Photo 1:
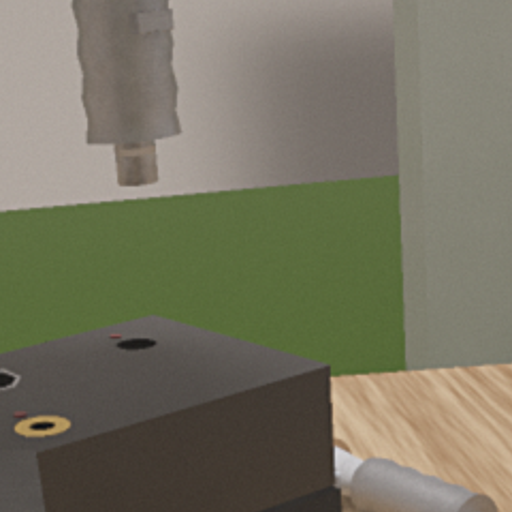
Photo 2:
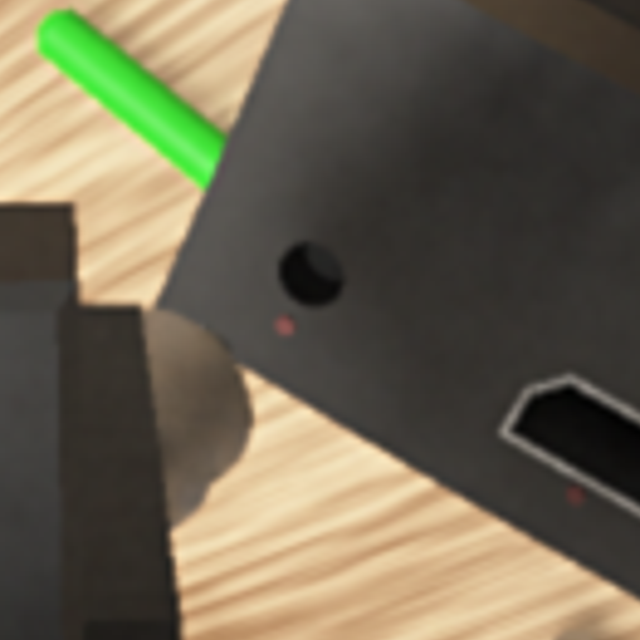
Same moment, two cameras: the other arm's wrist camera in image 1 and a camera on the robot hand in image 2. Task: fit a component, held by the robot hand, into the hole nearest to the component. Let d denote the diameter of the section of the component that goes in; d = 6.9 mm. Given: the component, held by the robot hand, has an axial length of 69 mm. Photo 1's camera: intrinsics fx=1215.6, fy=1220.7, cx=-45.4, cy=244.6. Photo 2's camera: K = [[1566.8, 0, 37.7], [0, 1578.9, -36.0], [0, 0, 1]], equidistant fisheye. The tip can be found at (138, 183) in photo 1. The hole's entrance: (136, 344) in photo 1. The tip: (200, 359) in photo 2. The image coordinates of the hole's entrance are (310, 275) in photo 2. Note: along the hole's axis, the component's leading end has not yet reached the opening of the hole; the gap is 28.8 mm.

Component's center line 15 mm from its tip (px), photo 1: (129, 94)
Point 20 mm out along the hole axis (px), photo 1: (127, 232)
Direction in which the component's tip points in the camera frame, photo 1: [0.12, 0.98, 0.17]
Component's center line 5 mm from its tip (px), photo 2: (175, 385)
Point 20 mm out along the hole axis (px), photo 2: (232, 353)
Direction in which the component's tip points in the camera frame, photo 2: [0.50, -0.21, 0.84]
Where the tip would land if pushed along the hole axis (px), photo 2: (319, 245)
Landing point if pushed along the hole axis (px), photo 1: (151, 347)
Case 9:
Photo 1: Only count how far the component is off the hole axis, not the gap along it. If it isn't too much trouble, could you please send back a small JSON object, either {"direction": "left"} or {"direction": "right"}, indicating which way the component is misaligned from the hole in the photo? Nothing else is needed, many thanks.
{"direction": "right"}
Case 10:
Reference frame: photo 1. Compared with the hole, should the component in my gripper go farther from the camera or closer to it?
It should go farther from the camera.
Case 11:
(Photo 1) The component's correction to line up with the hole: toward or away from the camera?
Away
